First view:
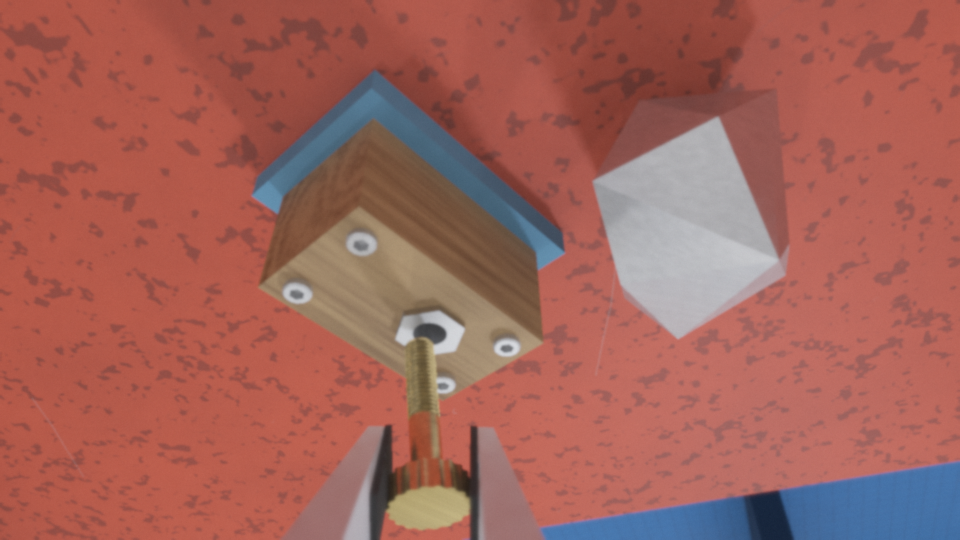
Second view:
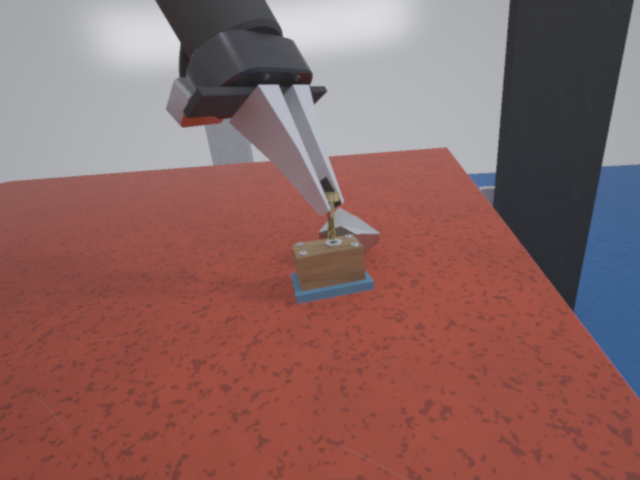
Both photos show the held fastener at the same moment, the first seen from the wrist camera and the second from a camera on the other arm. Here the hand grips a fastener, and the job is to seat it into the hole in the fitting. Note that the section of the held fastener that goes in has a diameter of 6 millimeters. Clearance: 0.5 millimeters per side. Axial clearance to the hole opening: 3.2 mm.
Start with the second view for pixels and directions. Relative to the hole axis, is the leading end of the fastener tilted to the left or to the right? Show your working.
Leading end at (331, 239)
30 mm back along its center line: (330, 200)
If it were straight, that would be at (328, 201)
The difference has a component of 2.1 px to the right
At about 1.34 px/mm, that's 2.1 / 1.34 = 1.6 mm
Its tail end leans asin(1.6 / 30) = 3° that way, so its leading end points to the left
=> Left

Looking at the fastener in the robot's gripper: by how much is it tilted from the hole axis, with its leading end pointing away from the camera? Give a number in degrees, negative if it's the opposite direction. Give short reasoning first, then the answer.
If it were straight, the fastener would be seen about 69° from end-on
It's seen about 74° from end-on
Its tail end leans 74 - 69 = 5° further from the camera, so its leading end points nearer to the camera
=> -5

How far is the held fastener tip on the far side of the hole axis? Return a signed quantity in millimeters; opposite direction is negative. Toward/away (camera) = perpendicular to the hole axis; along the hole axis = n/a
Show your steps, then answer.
The second view: leading end at (331, 239), hole at (333, 242)
The first view: leading end at (419, 346), hole at (429, 334)
Let g be the gap along the axis, d the offset away from the second view's camera, and s the offset to the right in the second view
s ≈ -1.1 mm
In the second view it looks 2.4 mm out along the axis: 0.93 g + 0.37 d = 2.4
In the first view it looks -2.0 mm across the axis (right is positive): 0.8 d + 0.6 s = -2.0
Solving: g = 3.2 mm, d = -1.7 mm
=> -1.7

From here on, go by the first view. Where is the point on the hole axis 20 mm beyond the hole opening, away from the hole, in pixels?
(425, 416)

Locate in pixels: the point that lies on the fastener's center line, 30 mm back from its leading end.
(427, 479)

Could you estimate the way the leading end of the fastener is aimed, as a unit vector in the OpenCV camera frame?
[-0.10, -0.70, 0.71]

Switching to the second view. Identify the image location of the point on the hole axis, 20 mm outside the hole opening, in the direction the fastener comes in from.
(331, 217)

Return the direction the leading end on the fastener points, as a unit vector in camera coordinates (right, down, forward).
[0.05, 0.96, 0.28]

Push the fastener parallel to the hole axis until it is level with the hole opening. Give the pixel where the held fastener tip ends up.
(332, 243)

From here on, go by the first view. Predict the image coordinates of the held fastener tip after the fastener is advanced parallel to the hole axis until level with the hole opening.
(420, 334)
